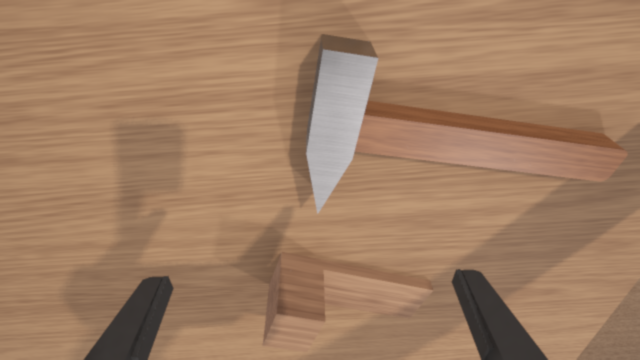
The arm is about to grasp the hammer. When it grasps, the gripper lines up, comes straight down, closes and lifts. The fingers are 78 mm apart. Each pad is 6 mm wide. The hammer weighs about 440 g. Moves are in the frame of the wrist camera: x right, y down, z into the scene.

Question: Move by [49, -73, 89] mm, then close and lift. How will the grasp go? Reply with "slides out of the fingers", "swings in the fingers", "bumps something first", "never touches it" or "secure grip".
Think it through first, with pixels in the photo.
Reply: Open fingertips: [335, 94] and [481, 92]
Their height above the table: 11 mm
Way in: a finger hits the hammer at [336, 110].
Answer: bumps something first

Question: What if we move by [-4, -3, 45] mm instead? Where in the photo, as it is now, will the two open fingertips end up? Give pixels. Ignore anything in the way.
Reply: [207, 241] and [400, 236]

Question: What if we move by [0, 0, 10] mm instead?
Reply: [184, 271] and [439, 266]
